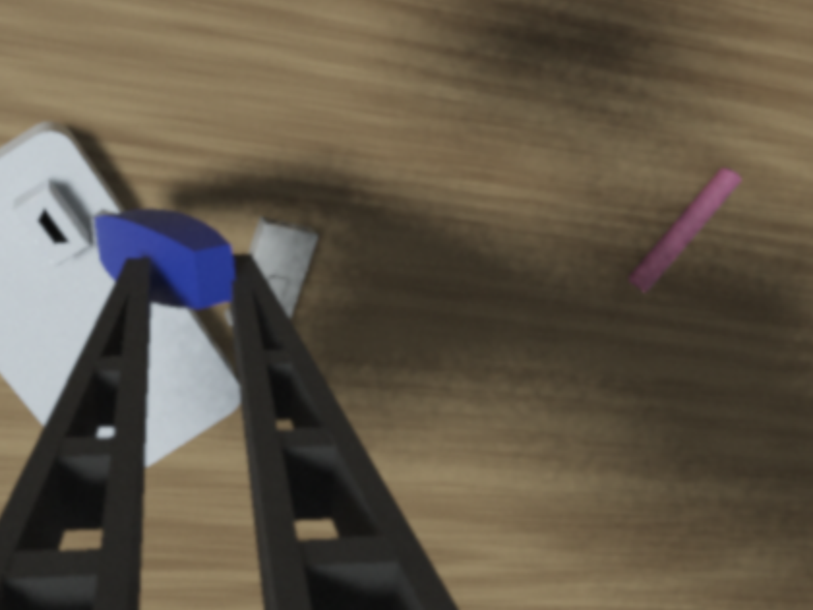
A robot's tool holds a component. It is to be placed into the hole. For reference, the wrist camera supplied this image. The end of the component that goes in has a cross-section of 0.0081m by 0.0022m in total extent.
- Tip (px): (98, 231)
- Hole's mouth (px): (51, 228)
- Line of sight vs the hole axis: 21 deg
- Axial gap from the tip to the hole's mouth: 11 mm
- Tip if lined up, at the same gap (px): (51, 249)
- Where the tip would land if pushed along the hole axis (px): (94, 211)
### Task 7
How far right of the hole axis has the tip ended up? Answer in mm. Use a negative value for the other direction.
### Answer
9
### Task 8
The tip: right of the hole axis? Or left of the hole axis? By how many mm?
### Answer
Right, 9 mm
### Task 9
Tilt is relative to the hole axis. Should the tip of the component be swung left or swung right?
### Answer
It should be swung right.
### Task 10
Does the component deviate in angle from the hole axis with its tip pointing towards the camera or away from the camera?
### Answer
Away
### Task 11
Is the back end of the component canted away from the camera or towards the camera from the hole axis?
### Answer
Towards
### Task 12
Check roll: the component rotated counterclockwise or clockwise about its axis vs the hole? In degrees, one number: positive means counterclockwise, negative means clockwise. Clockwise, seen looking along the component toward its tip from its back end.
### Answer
-29
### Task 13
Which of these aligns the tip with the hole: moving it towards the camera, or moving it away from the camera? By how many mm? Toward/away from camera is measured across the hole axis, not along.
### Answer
Away, 3 mm
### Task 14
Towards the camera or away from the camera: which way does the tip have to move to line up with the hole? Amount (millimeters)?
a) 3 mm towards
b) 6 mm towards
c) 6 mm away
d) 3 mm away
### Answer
d
